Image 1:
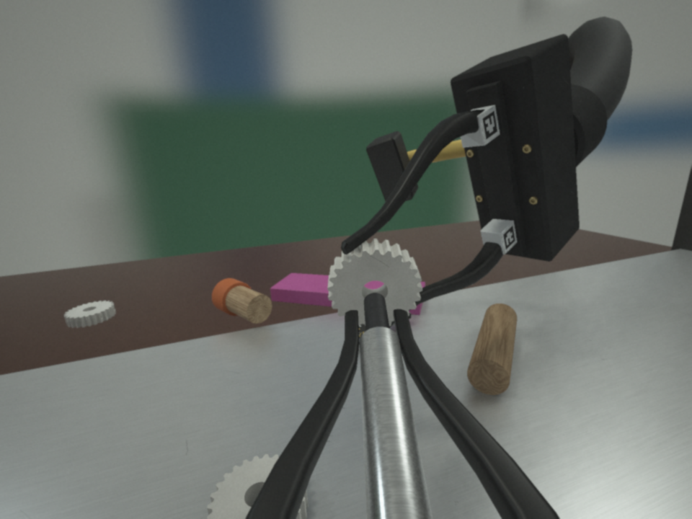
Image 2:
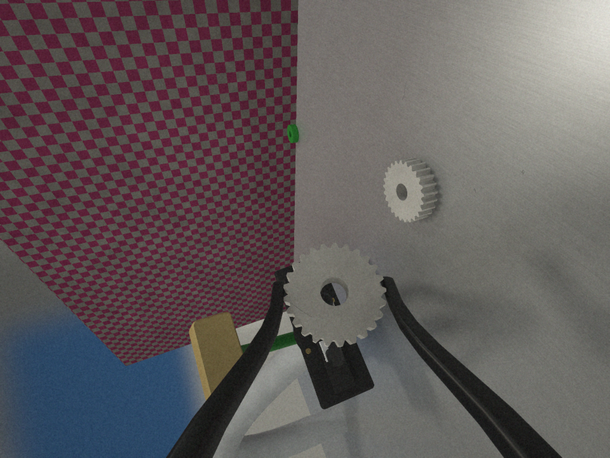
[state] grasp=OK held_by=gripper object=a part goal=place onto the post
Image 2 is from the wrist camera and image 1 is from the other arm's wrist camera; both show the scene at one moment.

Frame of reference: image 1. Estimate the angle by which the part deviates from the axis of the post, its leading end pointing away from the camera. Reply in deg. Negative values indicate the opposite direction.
0.0
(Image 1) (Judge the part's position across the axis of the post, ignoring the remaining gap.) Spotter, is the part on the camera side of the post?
No
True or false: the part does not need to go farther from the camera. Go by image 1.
True
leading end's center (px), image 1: [374, 291]
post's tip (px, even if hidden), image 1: [374, 300]
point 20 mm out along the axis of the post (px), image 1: [371, 276]
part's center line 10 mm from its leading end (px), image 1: [373, 280]
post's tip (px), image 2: [323, 301]
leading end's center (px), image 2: [333, 296]
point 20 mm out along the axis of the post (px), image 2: [324, 293]
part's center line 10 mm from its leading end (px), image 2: [334, 292]
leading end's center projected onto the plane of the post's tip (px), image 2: [331, 300]
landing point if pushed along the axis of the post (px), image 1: [376, 307]
